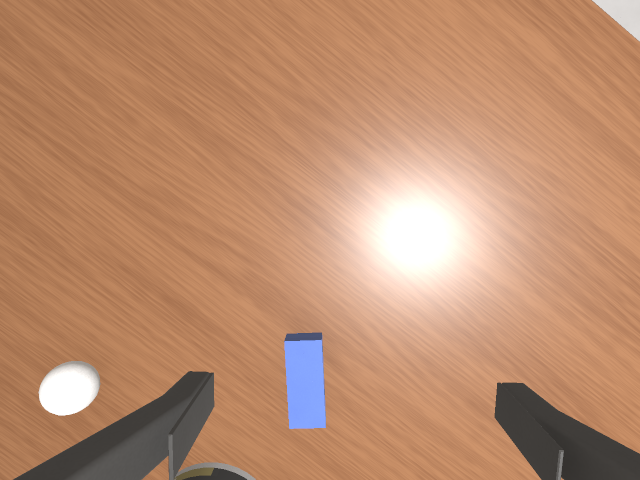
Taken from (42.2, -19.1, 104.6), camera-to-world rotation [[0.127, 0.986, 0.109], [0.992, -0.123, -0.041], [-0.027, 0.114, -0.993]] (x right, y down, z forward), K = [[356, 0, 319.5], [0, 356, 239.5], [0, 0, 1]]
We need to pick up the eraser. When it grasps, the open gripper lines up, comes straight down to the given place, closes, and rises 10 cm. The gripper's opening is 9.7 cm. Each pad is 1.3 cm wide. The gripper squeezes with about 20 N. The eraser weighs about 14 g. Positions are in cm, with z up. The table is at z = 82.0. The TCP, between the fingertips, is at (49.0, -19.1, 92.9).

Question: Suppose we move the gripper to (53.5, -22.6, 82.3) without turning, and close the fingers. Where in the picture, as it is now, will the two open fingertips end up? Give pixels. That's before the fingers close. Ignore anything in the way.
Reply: (225, 373) and (372, 378)

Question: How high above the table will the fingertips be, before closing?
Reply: 0.3 cm

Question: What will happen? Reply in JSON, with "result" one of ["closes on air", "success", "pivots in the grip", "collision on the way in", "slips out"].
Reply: {"result": "success"}

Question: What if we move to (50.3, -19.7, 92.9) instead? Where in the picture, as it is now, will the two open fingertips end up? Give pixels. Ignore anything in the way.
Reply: (202, 424) and (480, 435)

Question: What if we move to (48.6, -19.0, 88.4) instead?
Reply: (247, 330) and (454, 337)

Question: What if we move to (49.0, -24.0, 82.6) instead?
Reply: (191, 312) and (342, 316)

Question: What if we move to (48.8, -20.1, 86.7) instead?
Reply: (234, 325) and (421, 331)
